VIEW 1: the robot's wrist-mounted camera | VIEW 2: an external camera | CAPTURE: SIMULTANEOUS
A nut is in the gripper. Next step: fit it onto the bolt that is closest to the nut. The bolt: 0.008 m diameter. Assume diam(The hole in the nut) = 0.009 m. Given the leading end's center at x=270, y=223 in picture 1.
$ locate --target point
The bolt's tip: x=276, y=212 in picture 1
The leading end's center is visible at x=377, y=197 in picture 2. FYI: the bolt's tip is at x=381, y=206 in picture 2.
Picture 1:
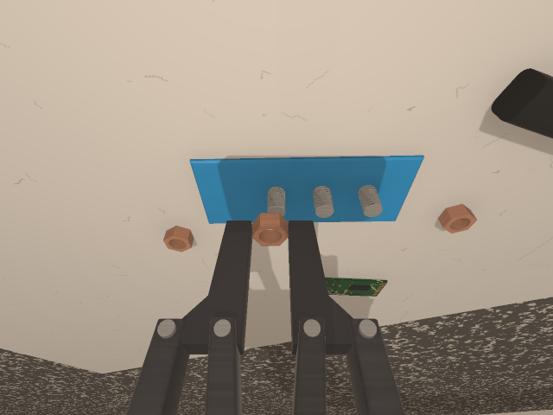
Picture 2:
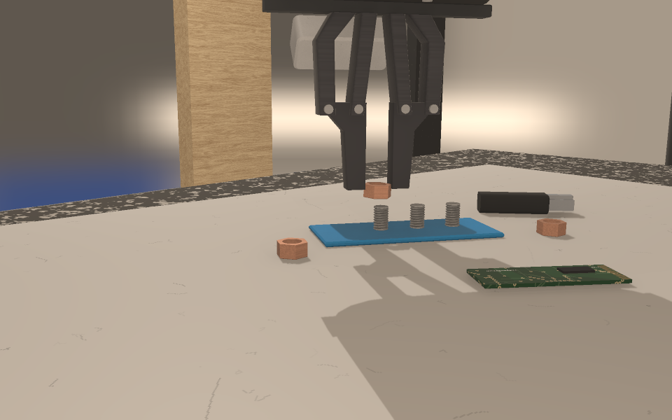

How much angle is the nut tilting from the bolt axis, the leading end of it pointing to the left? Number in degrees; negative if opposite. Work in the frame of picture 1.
2
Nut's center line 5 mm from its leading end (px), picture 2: x=377, y=187
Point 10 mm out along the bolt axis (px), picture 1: x=276, y=231
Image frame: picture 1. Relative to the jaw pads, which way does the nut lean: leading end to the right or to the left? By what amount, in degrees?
Left, 2°
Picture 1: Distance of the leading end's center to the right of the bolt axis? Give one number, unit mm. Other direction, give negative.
-2.5
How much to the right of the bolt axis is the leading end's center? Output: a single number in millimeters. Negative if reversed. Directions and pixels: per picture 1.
-2.5
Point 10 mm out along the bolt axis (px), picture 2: x=381, y=187
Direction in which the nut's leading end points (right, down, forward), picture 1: [-0.03, -0.73, 0.69]
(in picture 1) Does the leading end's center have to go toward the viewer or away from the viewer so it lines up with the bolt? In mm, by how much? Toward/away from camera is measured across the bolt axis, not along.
Toward, 0.7 mm
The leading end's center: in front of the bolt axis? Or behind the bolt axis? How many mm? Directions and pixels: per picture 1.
Behind, 0.7 mm
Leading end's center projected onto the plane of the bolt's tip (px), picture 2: x=376, y=206
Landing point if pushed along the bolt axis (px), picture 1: x=270, y=213
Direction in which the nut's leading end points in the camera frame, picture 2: [-0.04, 0.98, 0.19]
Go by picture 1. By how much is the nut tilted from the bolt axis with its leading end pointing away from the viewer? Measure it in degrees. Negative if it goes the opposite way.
0
